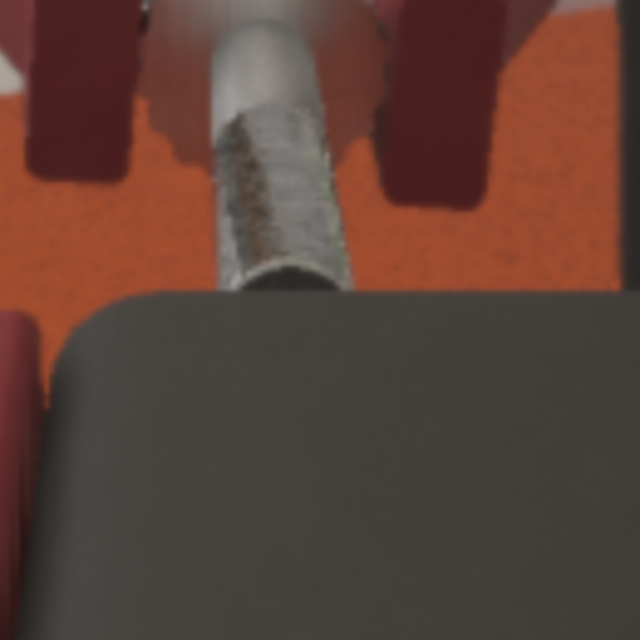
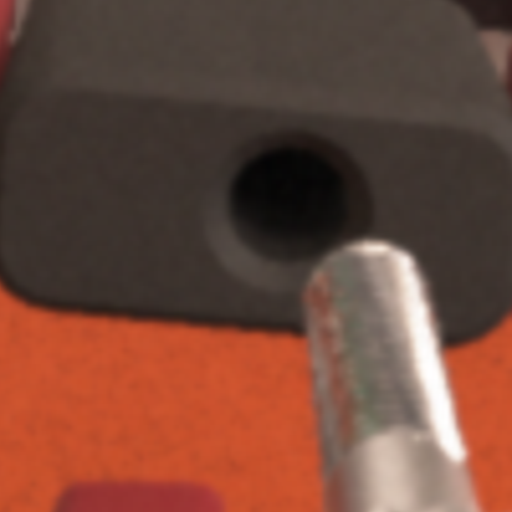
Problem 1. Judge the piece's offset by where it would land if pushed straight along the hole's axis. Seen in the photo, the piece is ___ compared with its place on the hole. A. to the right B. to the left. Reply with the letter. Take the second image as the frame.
A

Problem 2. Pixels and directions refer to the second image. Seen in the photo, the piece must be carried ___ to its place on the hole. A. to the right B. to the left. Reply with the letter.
B

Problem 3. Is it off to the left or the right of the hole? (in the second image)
right

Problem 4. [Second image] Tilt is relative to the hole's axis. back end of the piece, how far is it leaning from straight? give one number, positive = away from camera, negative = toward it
+3°

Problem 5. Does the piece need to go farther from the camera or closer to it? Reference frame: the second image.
Closer to the camera, by 2.7 mm.

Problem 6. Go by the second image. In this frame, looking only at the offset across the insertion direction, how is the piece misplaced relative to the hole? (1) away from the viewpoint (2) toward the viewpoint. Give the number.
1

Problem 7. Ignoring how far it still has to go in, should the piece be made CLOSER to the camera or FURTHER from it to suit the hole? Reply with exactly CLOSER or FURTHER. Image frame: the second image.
CLOSER
